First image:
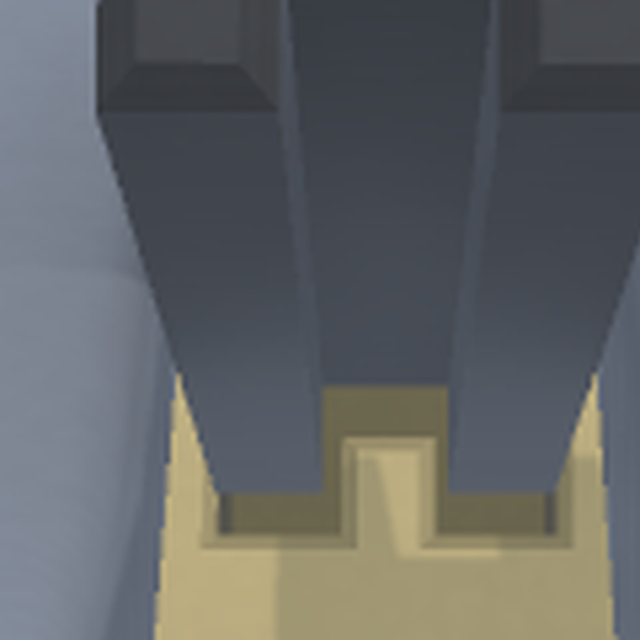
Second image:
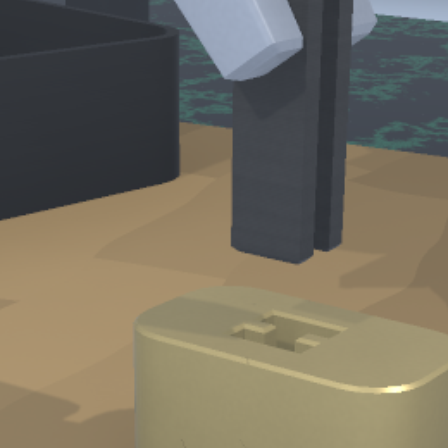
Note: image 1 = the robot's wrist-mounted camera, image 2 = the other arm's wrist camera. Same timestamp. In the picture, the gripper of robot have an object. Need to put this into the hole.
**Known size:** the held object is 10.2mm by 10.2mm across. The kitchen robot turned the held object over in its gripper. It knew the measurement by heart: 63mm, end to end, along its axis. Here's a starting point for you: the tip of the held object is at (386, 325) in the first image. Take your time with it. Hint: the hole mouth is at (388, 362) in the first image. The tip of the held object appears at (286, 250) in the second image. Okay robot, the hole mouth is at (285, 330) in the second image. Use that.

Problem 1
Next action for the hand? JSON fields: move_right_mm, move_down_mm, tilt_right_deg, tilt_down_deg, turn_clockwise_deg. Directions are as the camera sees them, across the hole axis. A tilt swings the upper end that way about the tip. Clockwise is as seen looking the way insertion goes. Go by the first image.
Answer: {"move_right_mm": 0.1, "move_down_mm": -0.3, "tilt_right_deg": 0, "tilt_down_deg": 0, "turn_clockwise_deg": 0}
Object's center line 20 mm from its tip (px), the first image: (387, 218)
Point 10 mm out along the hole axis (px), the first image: (389, 319)
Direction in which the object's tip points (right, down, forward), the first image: [-0.03, 0.28, 0.96]
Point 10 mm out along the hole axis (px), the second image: (288, 256)
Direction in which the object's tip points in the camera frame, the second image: [-0.05, 0.88, 0.46]
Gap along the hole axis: 11 mm
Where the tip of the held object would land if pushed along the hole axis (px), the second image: (284, 330)
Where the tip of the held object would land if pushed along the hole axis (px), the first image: (385, 371)
